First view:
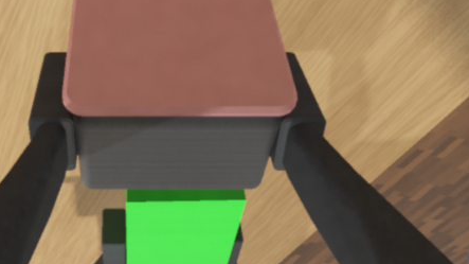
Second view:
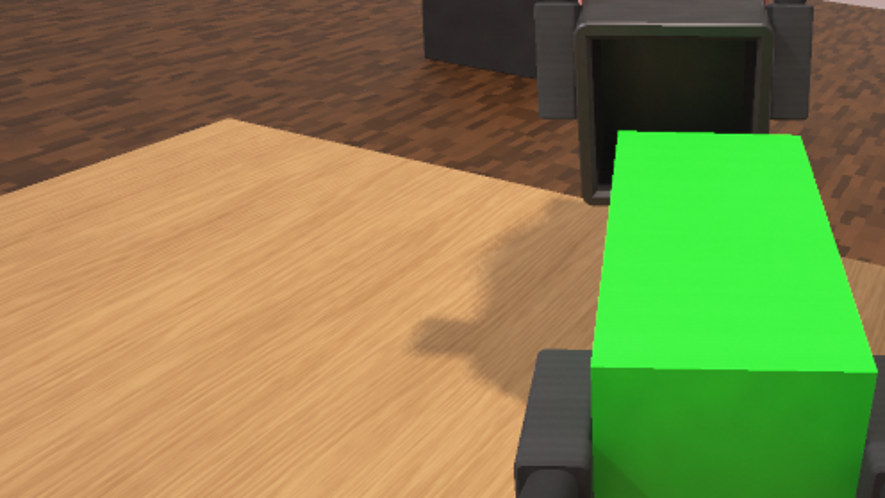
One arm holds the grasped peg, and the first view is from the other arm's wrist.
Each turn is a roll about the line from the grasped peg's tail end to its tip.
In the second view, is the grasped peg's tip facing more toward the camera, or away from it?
Away

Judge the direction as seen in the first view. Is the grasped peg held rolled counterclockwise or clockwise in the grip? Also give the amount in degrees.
0.0°
